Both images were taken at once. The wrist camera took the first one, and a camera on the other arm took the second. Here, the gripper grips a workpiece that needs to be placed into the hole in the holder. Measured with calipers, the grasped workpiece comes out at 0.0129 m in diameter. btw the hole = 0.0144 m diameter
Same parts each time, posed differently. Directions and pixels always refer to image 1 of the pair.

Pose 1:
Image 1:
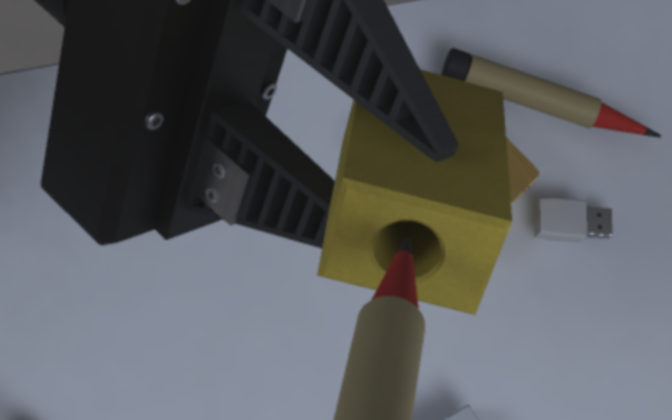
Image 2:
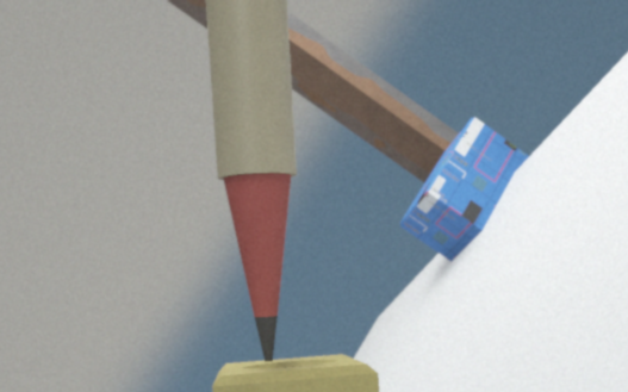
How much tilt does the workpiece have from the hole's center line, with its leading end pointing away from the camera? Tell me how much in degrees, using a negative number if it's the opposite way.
0
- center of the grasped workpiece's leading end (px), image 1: (407, 239)
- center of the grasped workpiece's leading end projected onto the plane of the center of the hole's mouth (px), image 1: (407, 237)

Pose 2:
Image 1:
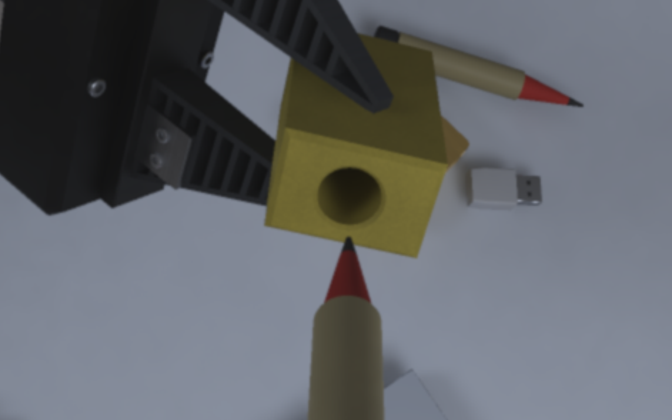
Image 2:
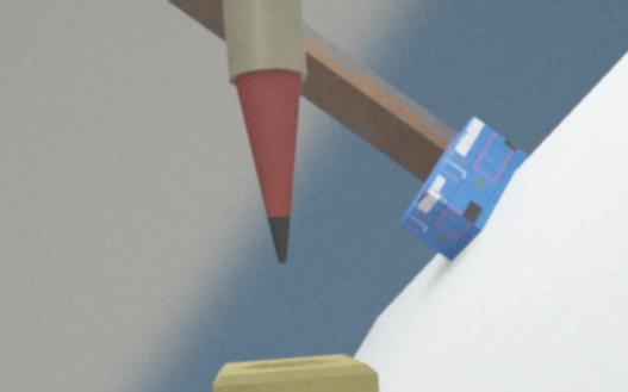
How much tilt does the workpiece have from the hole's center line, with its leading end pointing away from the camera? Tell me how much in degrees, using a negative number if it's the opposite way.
0
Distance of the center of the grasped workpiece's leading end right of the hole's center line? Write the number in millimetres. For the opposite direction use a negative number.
0.0
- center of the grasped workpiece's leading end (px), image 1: (348, 238)
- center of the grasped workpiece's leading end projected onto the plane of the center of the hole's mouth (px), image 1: (349, 198)

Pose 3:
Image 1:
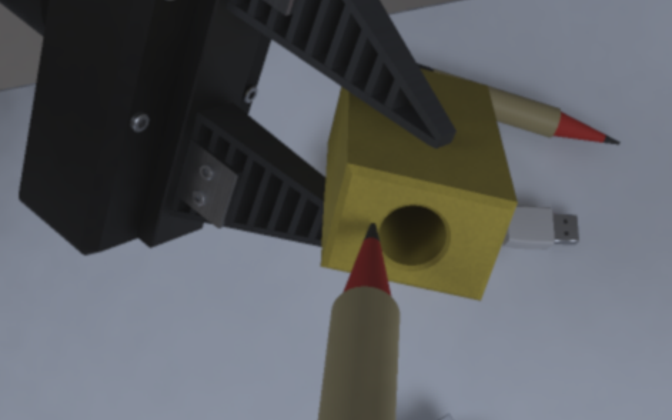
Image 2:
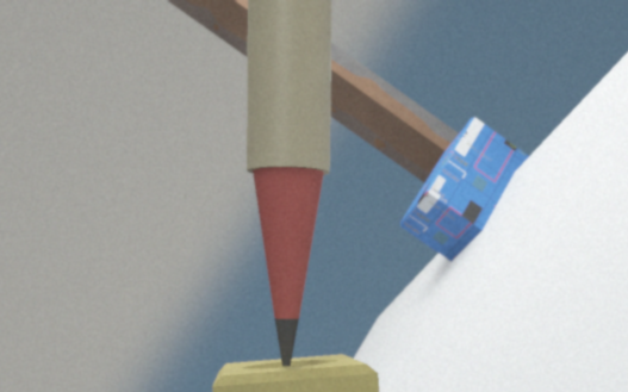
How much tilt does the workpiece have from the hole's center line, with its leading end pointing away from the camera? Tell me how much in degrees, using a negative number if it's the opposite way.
-4
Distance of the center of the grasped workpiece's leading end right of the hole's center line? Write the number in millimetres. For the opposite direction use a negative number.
-8.1
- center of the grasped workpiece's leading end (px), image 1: (373, 225)
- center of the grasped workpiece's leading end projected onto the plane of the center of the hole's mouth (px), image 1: (373, 224)

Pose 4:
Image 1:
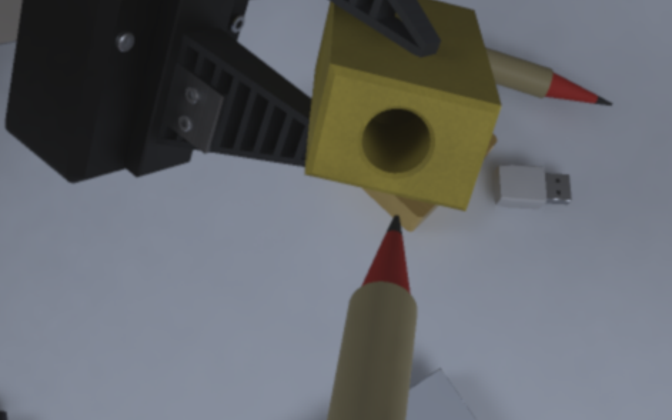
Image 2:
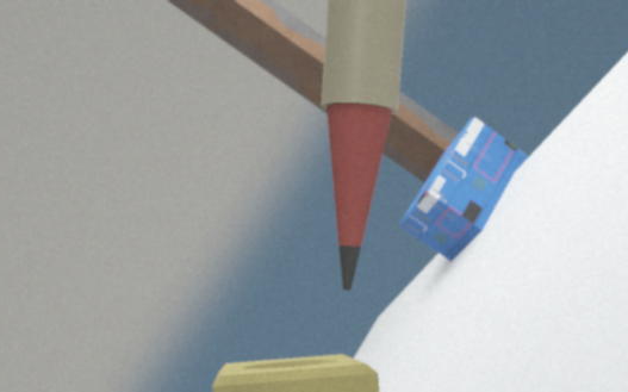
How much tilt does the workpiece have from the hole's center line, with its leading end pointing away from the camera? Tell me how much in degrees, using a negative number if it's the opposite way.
-6
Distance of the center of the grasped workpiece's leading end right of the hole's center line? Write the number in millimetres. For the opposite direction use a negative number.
-0.9
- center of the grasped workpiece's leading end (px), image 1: (396, 217)
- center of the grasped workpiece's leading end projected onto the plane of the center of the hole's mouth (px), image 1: (395, 191)

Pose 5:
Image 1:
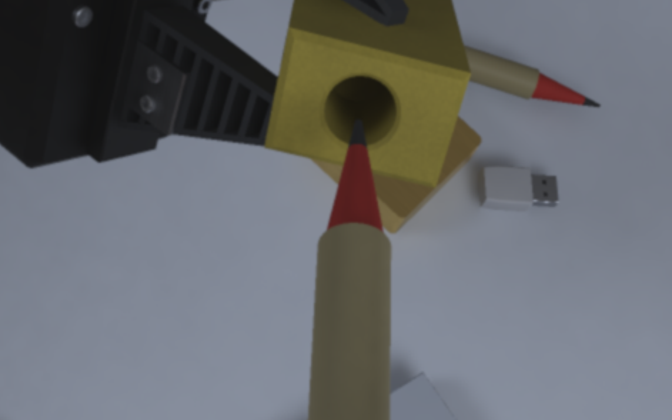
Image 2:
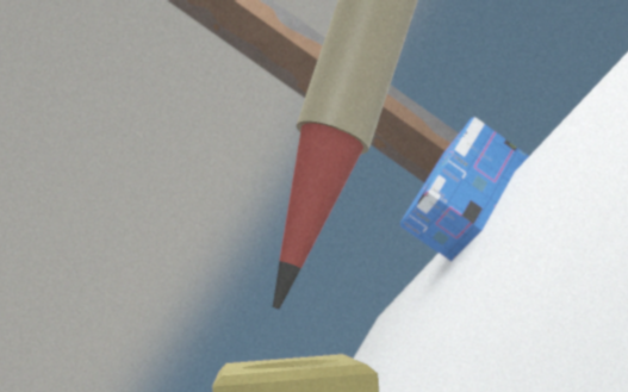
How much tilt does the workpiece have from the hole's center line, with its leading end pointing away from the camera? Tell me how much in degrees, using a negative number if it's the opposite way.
-23
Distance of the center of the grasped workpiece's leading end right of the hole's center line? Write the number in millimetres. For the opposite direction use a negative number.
-0.3
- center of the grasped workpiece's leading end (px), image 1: (358, 122)
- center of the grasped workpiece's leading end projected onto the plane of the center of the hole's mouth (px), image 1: (358, 104)

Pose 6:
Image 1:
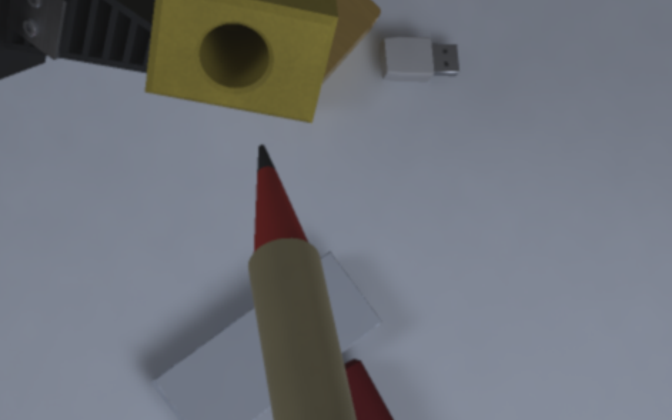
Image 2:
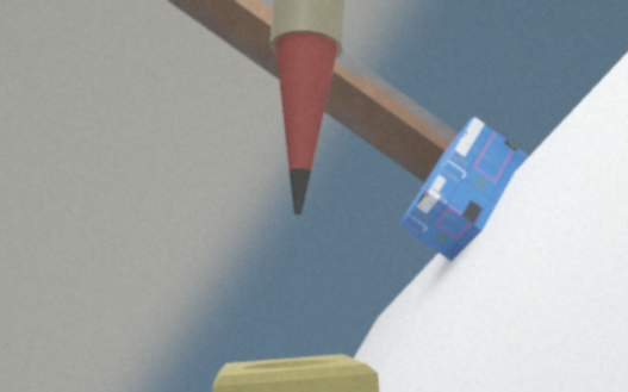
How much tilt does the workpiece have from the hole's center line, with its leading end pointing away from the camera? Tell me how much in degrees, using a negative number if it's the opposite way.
-9
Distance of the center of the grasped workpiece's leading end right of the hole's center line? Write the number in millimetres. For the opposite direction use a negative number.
5.6
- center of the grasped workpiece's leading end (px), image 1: (261, 147)
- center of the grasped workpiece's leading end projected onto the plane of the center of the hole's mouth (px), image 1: (261, 80)
